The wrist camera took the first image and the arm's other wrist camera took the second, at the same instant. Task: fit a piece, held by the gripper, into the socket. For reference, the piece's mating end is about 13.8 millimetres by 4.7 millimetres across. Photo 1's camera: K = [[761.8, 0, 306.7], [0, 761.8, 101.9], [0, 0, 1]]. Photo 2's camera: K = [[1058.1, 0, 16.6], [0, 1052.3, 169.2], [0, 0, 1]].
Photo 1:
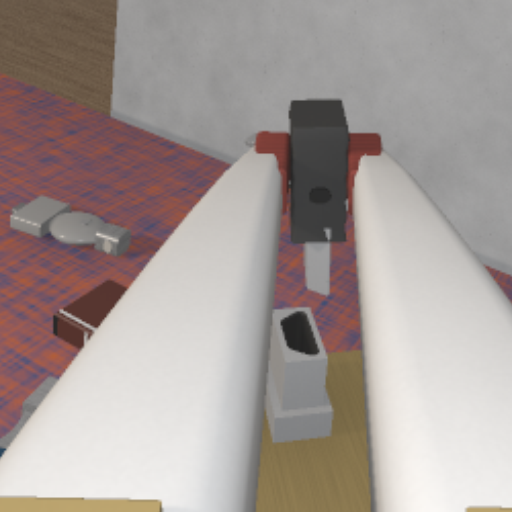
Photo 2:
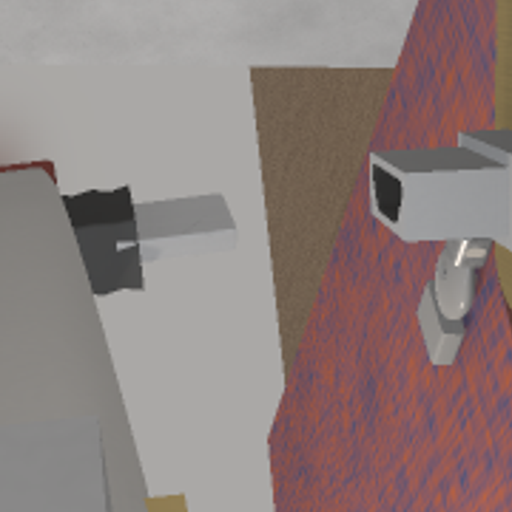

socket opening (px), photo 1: (298, 333)
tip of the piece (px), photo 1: (316, 276)
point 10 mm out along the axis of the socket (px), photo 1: (301, 298)
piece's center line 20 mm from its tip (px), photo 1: (317, 195)
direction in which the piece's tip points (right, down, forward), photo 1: [-0.01, 0.91, 0.40]
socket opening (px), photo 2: (386, 194)
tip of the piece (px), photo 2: (230, 224)
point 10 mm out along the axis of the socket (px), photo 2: (318, 198)
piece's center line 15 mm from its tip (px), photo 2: (124, 237)
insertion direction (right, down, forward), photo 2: [0.99, -0.06, -0.08]
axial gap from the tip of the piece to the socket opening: 25 mm
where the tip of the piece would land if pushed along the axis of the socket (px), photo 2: (410, 214)
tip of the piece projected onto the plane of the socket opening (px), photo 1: (307, 368)
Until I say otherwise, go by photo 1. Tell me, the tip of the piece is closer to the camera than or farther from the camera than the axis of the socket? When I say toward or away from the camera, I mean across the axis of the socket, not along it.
closer
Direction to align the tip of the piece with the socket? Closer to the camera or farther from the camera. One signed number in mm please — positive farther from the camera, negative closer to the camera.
12
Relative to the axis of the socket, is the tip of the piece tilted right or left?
right
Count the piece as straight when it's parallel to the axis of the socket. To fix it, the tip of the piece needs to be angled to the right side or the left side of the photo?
It needs to be angled to the left side.
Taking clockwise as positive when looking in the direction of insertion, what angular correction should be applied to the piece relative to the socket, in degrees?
-9°
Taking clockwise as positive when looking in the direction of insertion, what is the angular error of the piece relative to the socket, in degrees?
9°
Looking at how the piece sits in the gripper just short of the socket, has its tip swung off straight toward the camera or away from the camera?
Its tip has swung 2° away from the camera.
